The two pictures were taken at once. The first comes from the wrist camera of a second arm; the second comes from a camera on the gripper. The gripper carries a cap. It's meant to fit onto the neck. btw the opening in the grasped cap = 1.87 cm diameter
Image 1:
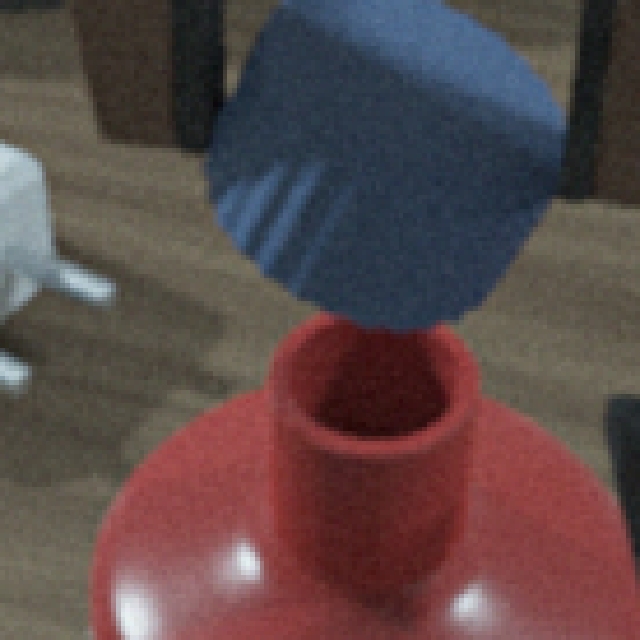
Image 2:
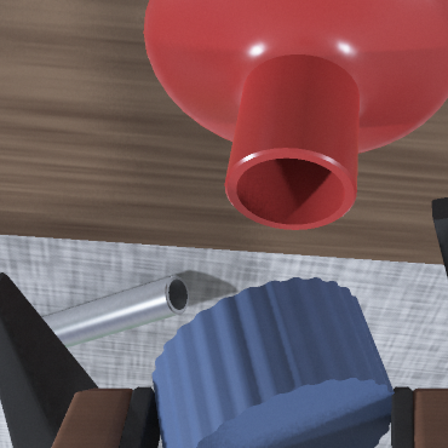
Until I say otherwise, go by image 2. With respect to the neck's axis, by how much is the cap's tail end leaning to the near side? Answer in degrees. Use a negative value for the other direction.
5
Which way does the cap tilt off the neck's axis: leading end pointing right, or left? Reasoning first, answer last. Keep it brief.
Leading end at (261, 347)
10 mm back along its center line: (285, 435)
If it were straight, that would be at (249, 444)
The difference has a component of 34.8 px right
At about 9.75 px/mm, that's 34.8 / 9.75 = 3.6 mm
Its tail end leans asin(3.6 / 10) = 21° that way, so its leading end points left
=> Left
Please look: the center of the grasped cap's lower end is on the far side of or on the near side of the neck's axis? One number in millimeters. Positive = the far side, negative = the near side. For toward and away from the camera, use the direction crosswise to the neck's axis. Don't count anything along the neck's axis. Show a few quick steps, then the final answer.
Image 2: leading end at (261, 347), neck at (290, 192)
Image 1: leading end at (354, 207), neck at (374, 375)
Let g be the gap along the axis, d the offset away from image 2's camera, and s the offset to the right in image 2
s ≈ -1.4 mm
In image 2 it looks 17.0 mm out along the axis: 0.81 g + 0.59 d = 17.0
In image 1 it looks 12.4 mm out along the axis: 0.69 g - 0.69 d - 0.2 s = 12.4
Solving: g = 19.5 mm, d = 2.0 mm
=> 2.0
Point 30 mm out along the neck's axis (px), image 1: (385, 82)
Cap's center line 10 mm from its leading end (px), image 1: (408, 111)
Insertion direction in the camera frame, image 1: [0.03, 0.71, 0.70]
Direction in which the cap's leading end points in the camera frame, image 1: [-0.33, 0.64, 0.70]
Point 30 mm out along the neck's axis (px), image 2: (263, 442)
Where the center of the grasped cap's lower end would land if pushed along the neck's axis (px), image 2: (279, 201)
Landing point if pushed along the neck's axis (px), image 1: (349, 388)
